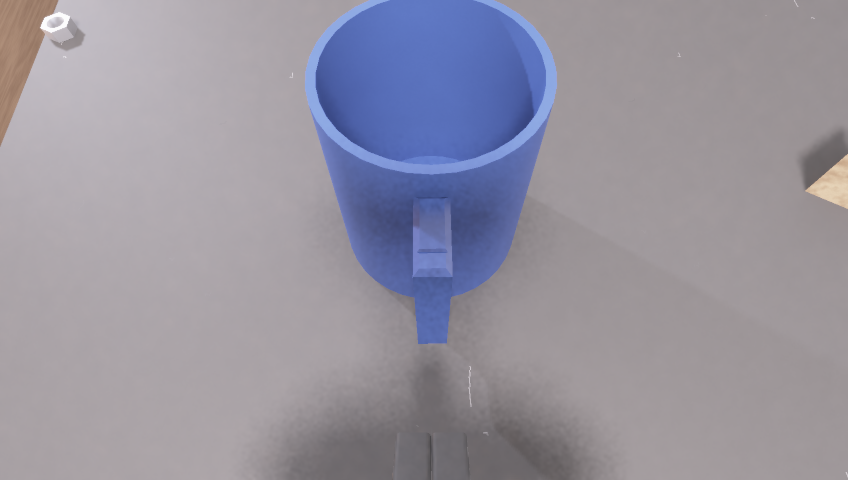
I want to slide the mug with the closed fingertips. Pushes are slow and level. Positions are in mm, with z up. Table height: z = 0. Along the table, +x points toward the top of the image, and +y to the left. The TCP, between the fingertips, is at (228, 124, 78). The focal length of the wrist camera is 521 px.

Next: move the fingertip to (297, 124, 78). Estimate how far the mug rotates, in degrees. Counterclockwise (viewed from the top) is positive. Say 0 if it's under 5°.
0
